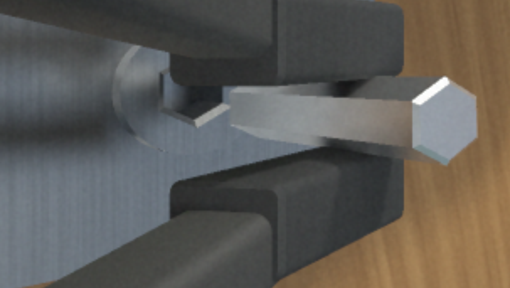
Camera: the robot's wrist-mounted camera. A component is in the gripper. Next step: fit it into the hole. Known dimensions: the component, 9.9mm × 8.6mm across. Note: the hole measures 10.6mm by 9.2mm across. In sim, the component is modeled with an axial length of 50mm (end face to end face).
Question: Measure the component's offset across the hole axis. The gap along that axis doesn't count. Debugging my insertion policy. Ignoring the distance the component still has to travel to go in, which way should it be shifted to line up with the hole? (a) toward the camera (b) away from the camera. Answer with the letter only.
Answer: a
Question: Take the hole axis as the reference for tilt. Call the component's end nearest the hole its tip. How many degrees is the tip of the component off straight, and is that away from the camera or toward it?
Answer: 2°, away from the camera
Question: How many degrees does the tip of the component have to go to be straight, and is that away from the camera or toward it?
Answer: 2°, toward the camera
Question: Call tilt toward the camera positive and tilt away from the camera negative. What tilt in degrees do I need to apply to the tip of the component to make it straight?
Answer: +2°
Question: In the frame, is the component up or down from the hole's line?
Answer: It's down from the line in the frame.
